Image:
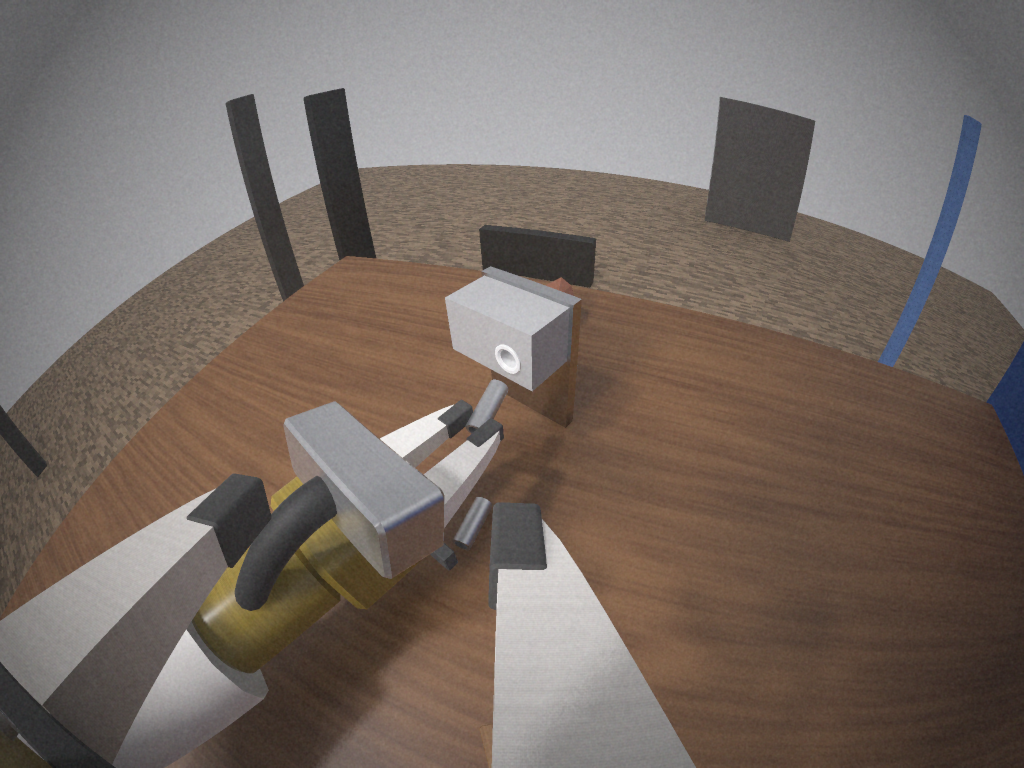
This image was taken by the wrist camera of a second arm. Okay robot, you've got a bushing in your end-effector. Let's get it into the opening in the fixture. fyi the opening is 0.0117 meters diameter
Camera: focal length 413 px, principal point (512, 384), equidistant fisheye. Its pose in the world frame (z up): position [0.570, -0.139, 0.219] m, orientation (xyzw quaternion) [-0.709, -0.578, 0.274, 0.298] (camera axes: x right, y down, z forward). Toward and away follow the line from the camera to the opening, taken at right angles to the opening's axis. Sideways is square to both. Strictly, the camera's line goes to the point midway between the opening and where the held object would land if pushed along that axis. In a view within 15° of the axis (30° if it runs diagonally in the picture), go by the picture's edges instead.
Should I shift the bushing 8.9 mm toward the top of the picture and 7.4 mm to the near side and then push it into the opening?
No. Swing the bushing's back end 19 deg toward the top of the picture and 2 deg to the far side, pivoting on its leading end. Then make that move, and push it straight in.

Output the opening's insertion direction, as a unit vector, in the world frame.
[-0.63, 0.78, 0.00]

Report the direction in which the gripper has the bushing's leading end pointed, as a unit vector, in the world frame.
[-0.81, 0.56, 0.18]

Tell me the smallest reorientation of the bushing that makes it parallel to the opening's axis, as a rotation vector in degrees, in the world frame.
[-8, -7, -16]

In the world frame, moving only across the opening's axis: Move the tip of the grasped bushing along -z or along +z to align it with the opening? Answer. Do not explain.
+z
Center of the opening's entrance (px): (506, 360)
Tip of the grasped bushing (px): (499, 386)
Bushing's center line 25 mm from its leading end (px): (479, 422)
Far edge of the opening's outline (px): (502, 363)
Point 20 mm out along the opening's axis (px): (482, 379)
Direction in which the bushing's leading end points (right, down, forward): [0.39, -0.75, 0.53]
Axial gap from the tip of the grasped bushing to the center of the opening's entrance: 10.0 mm
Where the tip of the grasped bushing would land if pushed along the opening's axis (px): (510, 377)
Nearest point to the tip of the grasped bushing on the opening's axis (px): (494, 369)
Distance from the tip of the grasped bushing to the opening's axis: 11.5 mm
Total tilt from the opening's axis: 20 deg
